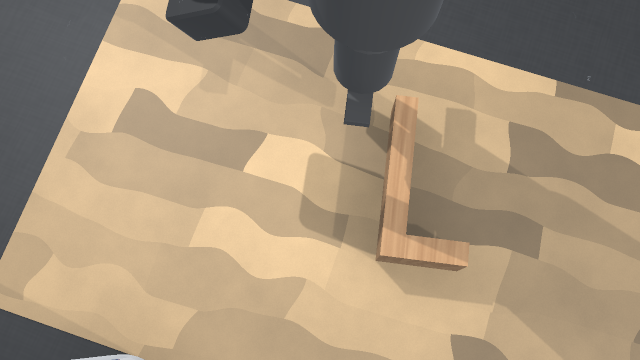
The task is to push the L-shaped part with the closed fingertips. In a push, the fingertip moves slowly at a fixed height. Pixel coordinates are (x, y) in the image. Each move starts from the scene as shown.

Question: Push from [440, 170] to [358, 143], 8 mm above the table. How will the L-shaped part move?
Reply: It slides, and turns counterclockwise by about 35° (seen from above).

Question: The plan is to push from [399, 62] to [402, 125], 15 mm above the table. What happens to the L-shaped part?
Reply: It slides along with almost no turn.

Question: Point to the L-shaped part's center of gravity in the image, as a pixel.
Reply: [406, 199]
